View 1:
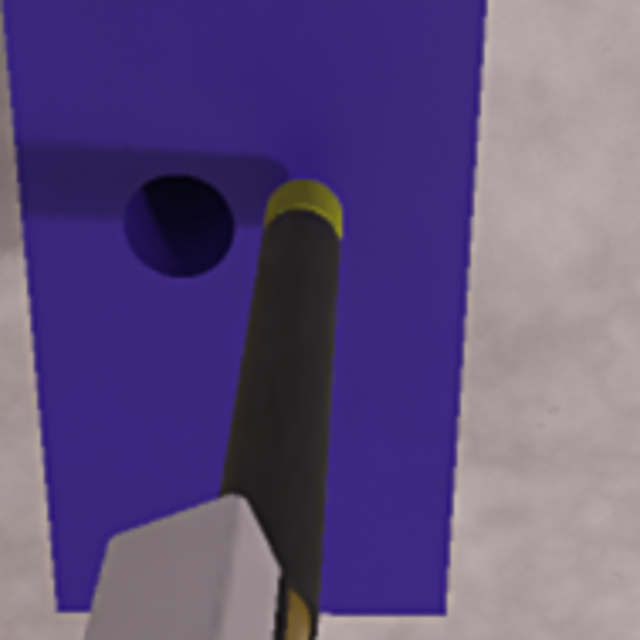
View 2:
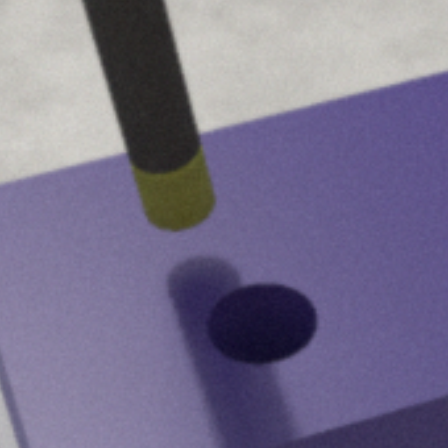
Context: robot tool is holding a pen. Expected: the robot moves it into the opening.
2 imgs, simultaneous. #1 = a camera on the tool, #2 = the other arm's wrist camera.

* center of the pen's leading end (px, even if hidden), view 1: (304, 213)
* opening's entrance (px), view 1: (179, 226)
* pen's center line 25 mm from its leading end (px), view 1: (295, 288)
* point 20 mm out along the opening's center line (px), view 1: (169, 298)
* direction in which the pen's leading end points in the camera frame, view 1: [0.00, -0.53, 0.85]
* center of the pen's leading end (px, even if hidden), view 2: (181, 209)
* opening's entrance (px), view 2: (262, 323)
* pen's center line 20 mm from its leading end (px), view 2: (150, 98)
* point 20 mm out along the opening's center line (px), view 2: (248, 209)
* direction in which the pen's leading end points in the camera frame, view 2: [0.07, 0.64, 0.77]
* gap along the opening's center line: 7.6 mm
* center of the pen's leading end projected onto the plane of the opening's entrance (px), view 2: (187, 251)
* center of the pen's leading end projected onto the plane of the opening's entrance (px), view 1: (304, 188)

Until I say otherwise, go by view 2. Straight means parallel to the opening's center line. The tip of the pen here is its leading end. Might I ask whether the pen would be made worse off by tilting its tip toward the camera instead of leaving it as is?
No

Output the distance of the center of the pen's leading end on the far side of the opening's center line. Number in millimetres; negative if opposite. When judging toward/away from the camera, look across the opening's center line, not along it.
+14.4

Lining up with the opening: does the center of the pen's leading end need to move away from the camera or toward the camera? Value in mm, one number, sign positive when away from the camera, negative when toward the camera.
-14.4

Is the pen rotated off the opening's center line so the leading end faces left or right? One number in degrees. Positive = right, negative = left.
+5

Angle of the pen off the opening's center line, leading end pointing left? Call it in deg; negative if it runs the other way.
-5

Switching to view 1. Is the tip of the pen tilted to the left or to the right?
The tip is tilted to the right.

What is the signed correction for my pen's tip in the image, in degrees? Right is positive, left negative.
-2°
